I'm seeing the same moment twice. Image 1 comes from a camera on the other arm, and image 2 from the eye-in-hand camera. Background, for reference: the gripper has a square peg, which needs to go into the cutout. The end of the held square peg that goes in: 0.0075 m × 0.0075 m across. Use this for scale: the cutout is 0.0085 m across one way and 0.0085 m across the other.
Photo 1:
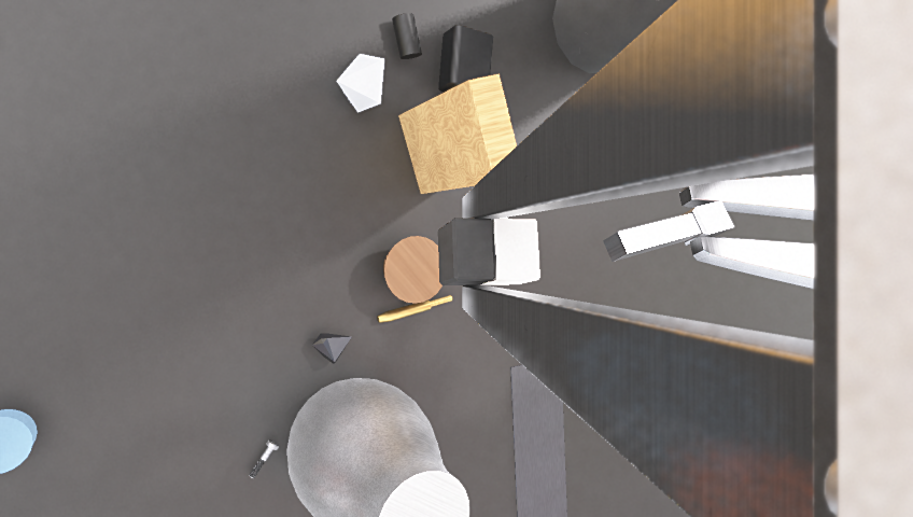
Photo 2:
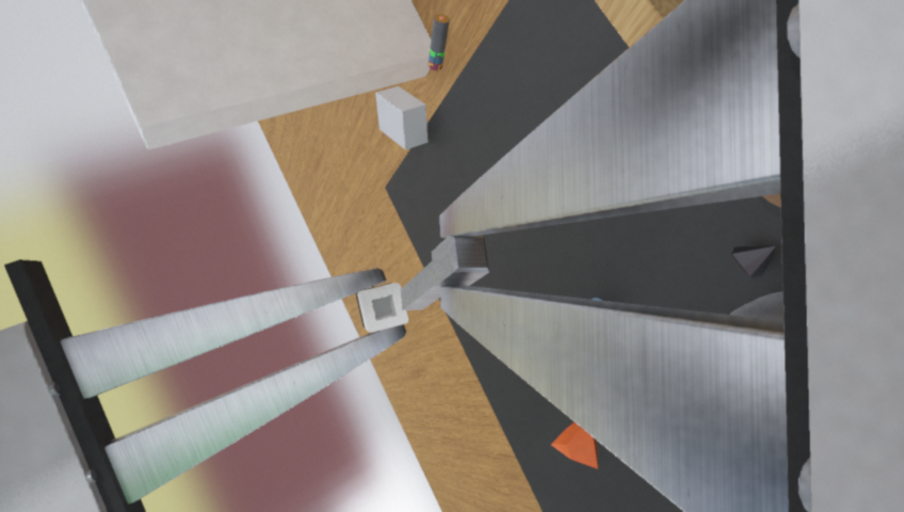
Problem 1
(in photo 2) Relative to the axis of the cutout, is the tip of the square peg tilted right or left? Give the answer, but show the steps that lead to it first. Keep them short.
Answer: Tip at (411, 299)
50 mm back along its center line: (467, 255)
If it were straight, that would be at (444, 305)
The difference has a component of 24.5 px right
At about 3.6 px/mm, that's 24.5 / 3.6 = 6.8 mm
Its back end leans asin(6.8 / 50) = 8° that way, so its tip points left
Answer: left
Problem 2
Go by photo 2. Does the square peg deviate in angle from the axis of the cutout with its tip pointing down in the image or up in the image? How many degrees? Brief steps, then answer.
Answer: Tip at (411, 299)
50 mm back along its center line: (467, 255)
If it were straight, that would be at (444, 305)
The difference has a component of 49.8 px up in the image
At about 3.73 px/mm, that's 49.8 / 3.73 = 13.4 mm
Its back end leans asin(13.4 / 50) = 16° that way, so its tip points down in the image
Answer: down, 16°
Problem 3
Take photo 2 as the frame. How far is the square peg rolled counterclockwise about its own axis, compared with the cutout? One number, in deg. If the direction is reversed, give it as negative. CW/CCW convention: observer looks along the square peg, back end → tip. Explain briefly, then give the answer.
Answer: Across its tip, its midline runs from (410, 289) to (412, 310)
Matched to the cutout, that would run from (408, 289) to (414, 309)
So it's rolled about 12° clockwise
Answer: -12
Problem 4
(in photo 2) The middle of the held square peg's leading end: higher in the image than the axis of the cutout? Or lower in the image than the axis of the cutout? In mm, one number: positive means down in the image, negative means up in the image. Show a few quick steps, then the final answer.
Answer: Tip at (411, 299), cutout at (384, 307)
Gap along the axis ≈ 33.0 mm
Pushed straight in, it lands at (397, 297)
Its miss has a component of 10.3 px up in the image
Scale that way ≈ 2.47 px/mm
Offset = 10.3 / 2.47 = 4.2 mm
Answer: -4.2
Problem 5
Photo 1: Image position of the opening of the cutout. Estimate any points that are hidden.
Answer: (526, 253)
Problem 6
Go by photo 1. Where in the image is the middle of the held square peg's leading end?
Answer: (614, 247)
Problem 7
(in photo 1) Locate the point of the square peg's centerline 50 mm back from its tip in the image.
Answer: (713, 220)
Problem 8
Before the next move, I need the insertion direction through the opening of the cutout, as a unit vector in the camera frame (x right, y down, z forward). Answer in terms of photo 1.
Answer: [-0.95, 0.00, -0.31]
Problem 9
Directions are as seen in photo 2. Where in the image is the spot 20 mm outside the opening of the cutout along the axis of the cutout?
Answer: (391, 310)
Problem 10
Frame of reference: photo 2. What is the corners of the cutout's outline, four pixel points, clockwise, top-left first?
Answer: (371, 300), (392, 294), (397, 315), (376, 320)
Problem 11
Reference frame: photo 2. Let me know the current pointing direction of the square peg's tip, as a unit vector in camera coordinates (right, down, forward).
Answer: [-0.39, 0.32, 0.86]
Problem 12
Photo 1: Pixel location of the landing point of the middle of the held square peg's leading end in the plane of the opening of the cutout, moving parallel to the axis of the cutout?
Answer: (517, 246)
